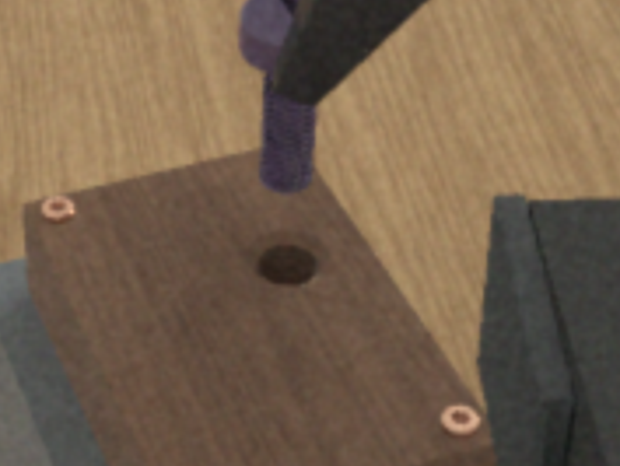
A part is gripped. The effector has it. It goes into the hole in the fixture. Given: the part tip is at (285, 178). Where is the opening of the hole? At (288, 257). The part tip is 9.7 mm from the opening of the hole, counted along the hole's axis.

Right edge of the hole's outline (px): (319, 259)
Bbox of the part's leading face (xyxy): [259, 162, 311, 195]
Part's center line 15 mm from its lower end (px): (289, 113)
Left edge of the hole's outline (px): (257, 255)
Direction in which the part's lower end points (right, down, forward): [0.03, 0.75, 0.66]
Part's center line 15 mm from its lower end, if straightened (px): (289, 113)
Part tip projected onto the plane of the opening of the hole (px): (283, 218)
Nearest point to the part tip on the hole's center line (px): (290, 217)
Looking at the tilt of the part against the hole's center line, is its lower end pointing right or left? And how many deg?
0 deg
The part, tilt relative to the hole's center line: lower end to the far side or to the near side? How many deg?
0 deg
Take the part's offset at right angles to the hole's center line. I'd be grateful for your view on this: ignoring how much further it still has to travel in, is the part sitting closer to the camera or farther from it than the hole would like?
farther
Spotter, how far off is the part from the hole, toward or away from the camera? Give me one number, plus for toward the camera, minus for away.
-10.8 mm
